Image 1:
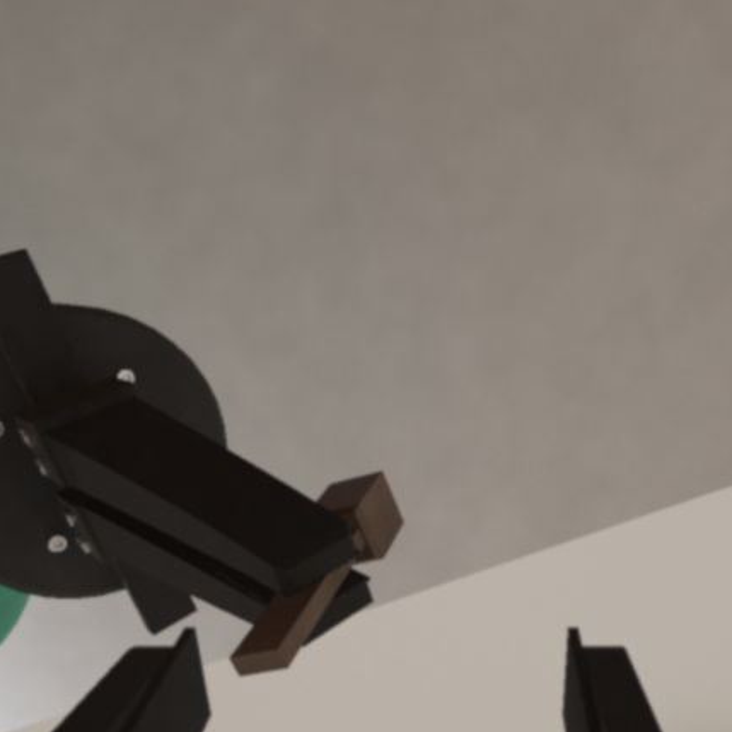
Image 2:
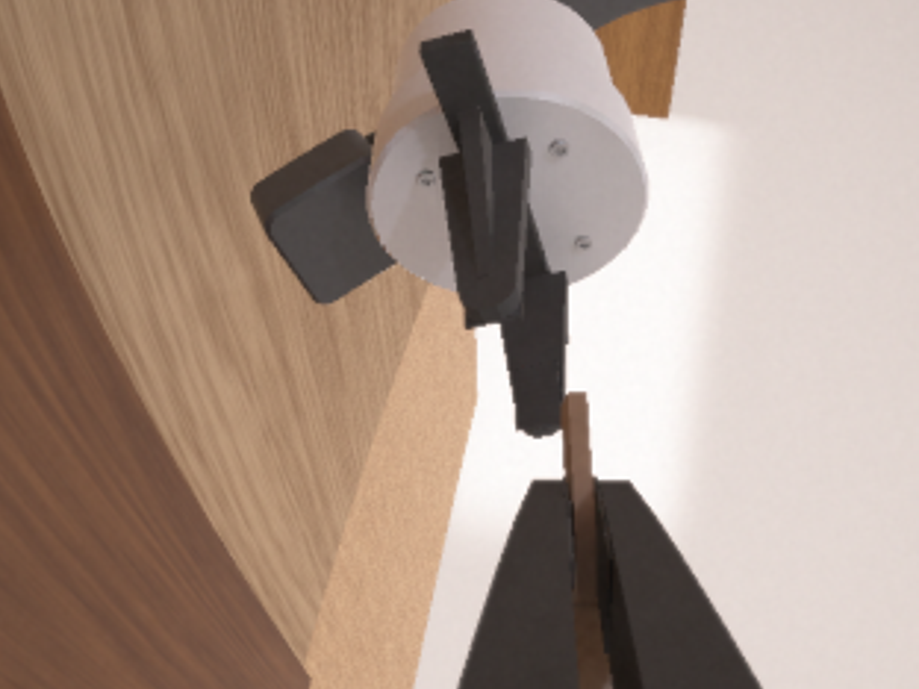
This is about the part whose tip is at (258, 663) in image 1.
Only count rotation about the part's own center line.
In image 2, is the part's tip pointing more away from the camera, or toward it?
away

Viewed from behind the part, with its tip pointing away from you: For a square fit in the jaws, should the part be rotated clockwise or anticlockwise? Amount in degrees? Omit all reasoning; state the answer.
anticlockwise, 8°
